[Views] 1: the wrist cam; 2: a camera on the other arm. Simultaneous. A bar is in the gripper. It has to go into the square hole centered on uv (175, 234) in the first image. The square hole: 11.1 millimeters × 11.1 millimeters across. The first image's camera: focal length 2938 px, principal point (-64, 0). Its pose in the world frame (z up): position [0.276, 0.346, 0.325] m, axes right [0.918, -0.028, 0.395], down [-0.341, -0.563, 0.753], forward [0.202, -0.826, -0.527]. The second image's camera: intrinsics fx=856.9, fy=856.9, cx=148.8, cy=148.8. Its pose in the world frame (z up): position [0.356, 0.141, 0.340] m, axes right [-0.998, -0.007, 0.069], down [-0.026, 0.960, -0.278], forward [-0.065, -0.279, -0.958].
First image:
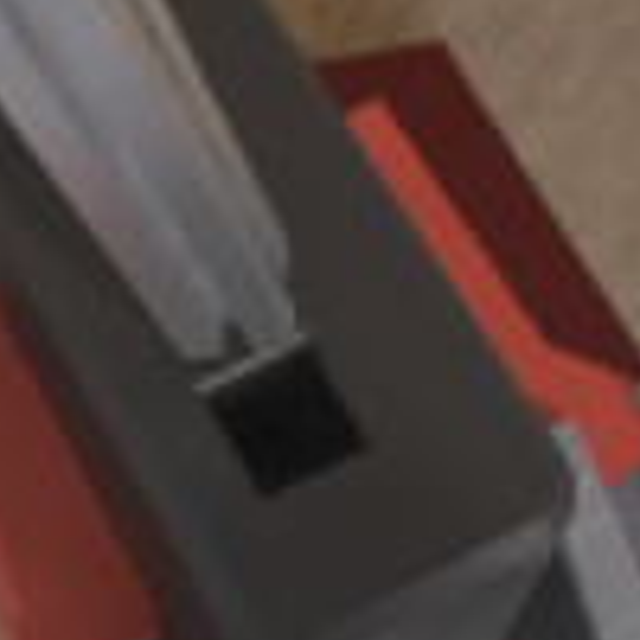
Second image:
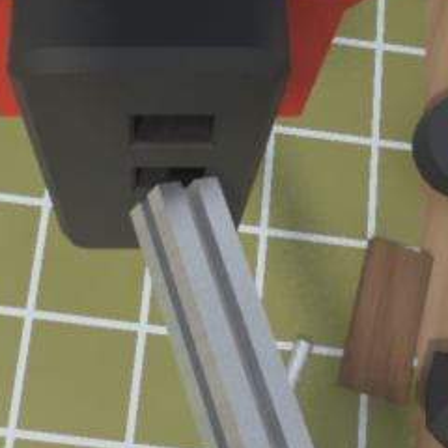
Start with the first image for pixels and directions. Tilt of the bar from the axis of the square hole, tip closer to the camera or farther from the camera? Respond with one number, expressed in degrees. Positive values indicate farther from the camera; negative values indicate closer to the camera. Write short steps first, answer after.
Tip at (235, 299)
50 mm back along its center line: (130, 126)
If it were straight, that would be at (301, 31)
The difference has a component of 115.5 px closer to the camera
At about 11.79 px/mm, that's 115.5 / 11.79 = 9.8 mm
Its tail end leans asin(9.8 / 50) = 11° that way, so its tip points farther from the camera
So: +11
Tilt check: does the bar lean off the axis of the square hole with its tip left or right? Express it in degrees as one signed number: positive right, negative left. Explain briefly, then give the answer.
Tip at (235, 299)
50 mm back along its center line: (130, 126)
If it were straight, that would be at (301, 31)
The difference has a component of 147.1 px left
At about 13.46 px/mm, that's 147.1 / 13.46 = 10.9 mm
Its tail end leans asin(10.9 / 50) = 13° that way, so its tip points right
So: +13
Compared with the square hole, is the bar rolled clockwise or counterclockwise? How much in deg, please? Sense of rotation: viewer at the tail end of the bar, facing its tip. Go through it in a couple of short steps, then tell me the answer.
Across its tip, its midline runs from (181, 305) to (291, 292)
Matched to the square hole, that would run from (188, 327) to (283, 270)
So it's rolled about 25° clockwise
So: 25° clockwise
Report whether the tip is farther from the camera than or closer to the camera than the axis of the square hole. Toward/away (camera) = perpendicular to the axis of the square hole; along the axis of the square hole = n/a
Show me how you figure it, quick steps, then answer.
The first image: tip at (235, 299), square hole at (175, 234)
The second image: tip at (172, 194), square hole at (170, 180)
Let g be the gap along the axis, d the offset away from the first image's camera, and s the offset to the right in the first image
s ≈ 6.6 mm
In the first image it looks -4.6 mm out along the axis: 0.43 g + 0.9 d - 0.03 s = -4.6
In the second image it looks 2.1 mm out along the axis: 0.94 g + 0.25 d - 0.23 s = 2.1
Solving: g = 5.9 mm, d = -7.7 mm
So: closer
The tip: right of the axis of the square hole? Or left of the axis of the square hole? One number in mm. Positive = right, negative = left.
+6.6
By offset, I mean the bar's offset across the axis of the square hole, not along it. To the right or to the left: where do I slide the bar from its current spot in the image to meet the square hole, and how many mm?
To the left, 6.6 mm
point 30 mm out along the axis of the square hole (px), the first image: (204, 84)
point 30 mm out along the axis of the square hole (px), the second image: (172, 371)
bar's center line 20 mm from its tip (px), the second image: (216, 324)
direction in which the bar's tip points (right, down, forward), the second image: [-0.29, -0.89, 0.36]
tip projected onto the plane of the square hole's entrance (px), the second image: (172, 158)
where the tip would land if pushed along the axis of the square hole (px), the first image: (229, 324)
